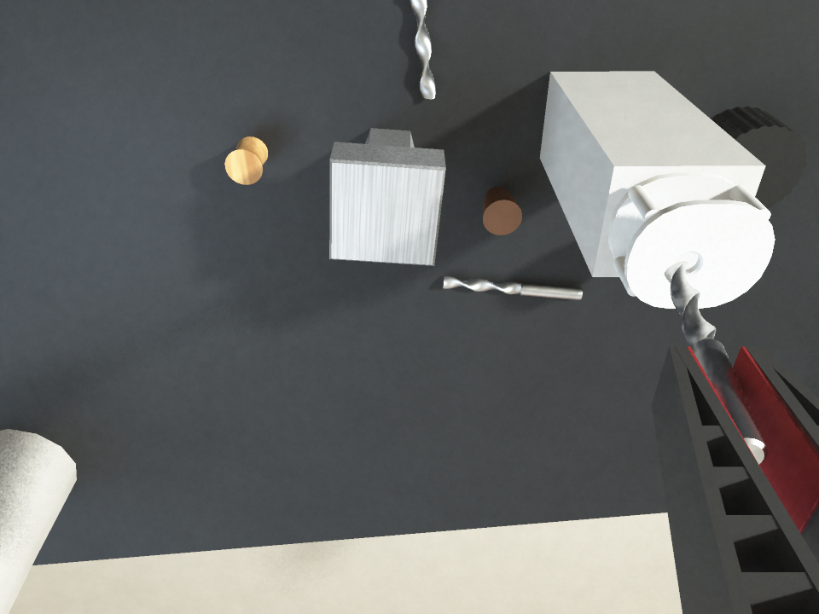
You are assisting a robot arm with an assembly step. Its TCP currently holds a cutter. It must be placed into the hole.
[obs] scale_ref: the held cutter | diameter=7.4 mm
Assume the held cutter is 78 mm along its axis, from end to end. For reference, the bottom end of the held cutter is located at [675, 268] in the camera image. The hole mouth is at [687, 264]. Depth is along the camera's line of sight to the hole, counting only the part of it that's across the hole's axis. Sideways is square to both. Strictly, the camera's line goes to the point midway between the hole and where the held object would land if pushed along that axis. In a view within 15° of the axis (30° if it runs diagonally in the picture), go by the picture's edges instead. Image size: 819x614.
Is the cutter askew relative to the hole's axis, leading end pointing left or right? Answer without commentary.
right

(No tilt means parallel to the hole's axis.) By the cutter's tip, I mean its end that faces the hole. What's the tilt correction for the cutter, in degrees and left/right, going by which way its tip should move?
5.3° left

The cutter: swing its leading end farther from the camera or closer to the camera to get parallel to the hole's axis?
closer

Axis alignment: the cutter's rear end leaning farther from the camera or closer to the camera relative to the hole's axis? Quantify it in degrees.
closer, 11.4°

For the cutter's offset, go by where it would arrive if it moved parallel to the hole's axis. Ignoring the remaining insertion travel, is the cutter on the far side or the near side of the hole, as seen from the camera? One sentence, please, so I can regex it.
It is on the near side.
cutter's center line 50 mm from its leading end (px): [713, 367]
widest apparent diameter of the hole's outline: 28 px
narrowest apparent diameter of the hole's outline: 20 px
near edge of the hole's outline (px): [682, 256]
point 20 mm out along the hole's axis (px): [713, 301]
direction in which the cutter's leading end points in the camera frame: [0.20, -0.49, 0.85]

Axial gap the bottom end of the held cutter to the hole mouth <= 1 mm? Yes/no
no
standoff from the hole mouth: 10 mm
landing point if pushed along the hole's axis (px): [664, 251]
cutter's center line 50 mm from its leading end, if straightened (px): [753, 386]
